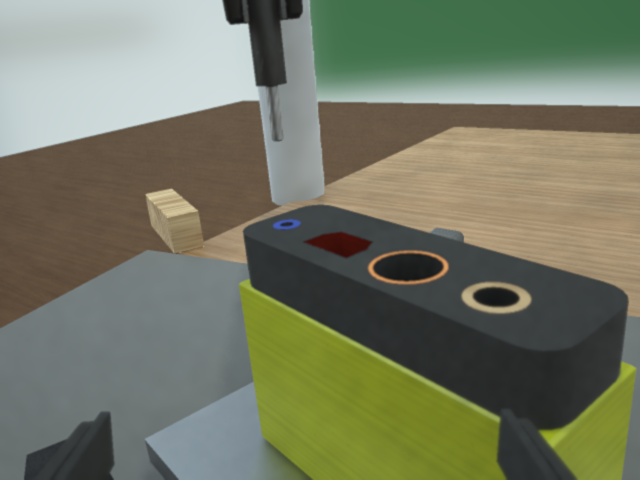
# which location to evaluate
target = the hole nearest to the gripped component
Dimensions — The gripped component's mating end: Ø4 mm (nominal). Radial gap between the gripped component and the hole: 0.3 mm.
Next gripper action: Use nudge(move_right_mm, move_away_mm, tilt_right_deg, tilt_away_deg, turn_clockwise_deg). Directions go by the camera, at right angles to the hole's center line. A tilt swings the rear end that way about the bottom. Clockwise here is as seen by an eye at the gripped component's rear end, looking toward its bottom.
nudge(-0.2, -1.1, 0, 0, 0)
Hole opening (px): (286, 224)
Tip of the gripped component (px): (277, 140)
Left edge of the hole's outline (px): (280, 225)
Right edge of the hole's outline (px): (293, 223)
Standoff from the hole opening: 28.8 mm
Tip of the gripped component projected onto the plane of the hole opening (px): (287, 223)
